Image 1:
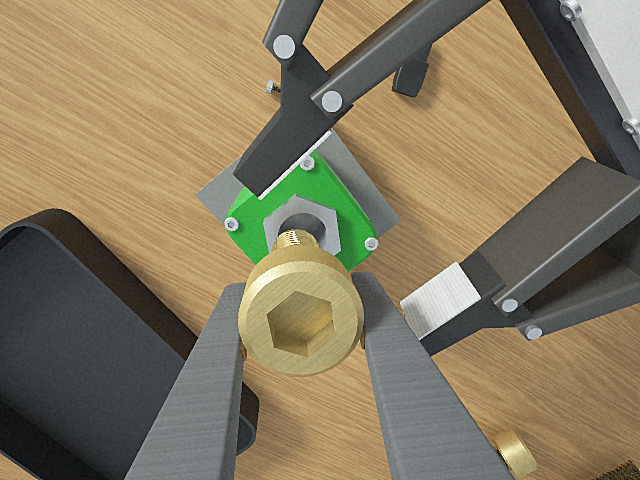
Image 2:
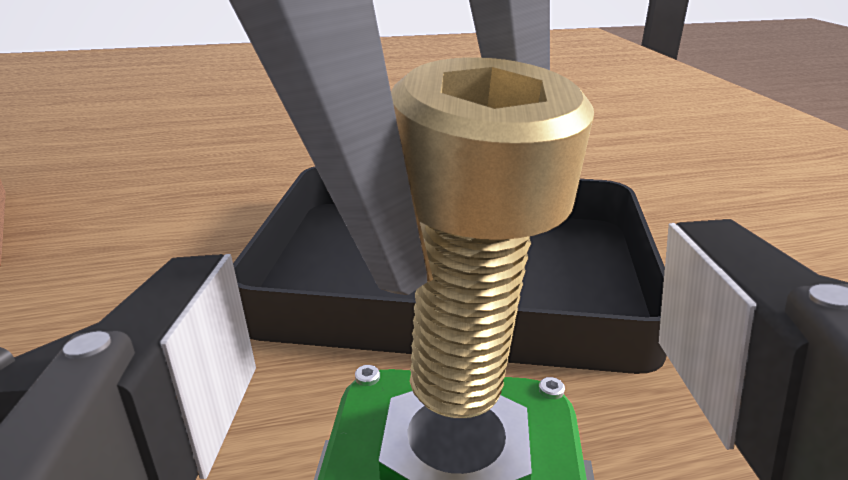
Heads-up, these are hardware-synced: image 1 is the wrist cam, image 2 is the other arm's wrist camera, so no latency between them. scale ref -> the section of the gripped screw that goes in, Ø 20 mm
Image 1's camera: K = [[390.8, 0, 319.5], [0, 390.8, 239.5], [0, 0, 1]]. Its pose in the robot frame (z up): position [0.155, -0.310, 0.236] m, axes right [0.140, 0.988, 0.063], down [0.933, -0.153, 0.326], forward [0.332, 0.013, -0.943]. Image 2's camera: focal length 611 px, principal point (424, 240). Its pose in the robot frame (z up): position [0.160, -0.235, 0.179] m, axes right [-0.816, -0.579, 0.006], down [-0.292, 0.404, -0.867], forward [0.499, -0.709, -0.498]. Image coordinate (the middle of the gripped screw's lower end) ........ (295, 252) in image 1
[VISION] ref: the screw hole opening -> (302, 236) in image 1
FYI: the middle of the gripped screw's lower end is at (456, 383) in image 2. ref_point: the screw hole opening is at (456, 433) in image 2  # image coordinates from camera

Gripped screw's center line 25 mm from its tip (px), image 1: (297, 272)
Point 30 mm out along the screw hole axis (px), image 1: (304, 263)
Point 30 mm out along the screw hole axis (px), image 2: (461, 320)
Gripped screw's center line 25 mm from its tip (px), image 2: (467, 291)
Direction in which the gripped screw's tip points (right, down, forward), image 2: [-0.06, 0.82, 0.56]
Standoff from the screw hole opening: 10.0 mm
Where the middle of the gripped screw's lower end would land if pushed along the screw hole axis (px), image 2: (454, 417)
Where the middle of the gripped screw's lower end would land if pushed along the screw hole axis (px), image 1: (295, 244)

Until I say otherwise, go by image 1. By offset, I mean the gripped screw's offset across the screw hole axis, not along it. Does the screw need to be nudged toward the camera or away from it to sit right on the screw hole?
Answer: Toward it

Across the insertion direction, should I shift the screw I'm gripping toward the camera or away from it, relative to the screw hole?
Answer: I should shift it toward the camera.

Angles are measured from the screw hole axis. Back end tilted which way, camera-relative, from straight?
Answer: Toward the camera.

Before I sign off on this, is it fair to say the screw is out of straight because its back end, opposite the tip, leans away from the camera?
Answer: No

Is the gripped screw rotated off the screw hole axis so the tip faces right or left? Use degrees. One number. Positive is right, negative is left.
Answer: -1
